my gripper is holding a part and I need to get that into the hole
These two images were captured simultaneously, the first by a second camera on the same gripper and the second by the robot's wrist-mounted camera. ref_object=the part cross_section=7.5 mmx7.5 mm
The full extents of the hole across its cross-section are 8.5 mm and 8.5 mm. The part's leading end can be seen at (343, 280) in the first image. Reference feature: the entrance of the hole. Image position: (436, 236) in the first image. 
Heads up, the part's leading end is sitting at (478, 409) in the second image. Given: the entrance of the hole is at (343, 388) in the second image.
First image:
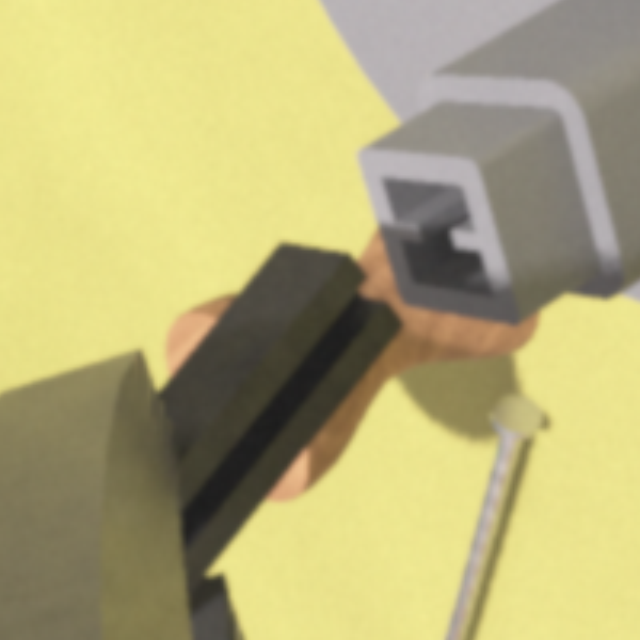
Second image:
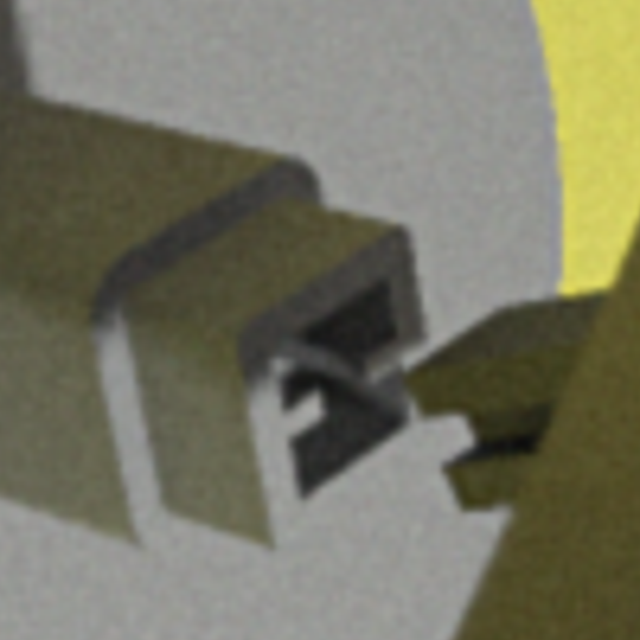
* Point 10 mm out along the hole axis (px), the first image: (329, 302)
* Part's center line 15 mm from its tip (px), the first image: (212, 444)
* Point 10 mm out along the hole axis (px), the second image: (500, 433)
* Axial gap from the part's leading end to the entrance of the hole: 7 mm
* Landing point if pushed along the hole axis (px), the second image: (363, 377)
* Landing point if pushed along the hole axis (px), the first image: (422, 232)
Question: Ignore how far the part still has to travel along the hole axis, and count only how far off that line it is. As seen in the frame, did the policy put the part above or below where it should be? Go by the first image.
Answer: Above
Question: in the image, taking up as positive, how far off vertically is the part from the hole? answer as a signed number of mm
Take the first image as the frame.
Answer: +1 mm
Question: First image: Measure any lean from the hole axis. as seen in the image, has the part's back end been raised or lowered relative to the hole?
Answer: it's been lowered.
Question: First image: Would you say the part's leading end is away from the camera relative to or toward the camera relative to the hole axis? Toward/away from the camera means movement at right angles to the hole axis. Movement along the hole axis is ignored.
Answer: Away
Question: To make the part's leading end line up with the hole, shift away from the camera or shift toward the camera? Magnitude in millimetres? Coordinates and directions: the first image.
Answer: Toward, 1 mm
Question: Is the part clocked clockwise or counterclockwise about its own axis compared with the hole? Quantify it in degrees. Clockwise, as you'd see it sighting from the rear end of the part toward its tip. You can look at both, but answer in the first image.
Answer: Clockwise, 1°
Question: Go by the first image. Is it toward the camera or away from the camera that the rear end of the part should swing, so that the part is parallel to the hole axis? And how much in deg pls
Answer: Toward, 9°
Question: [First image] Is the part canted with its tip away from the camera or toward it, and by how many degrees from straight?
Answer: Tip toward the camera, 9°
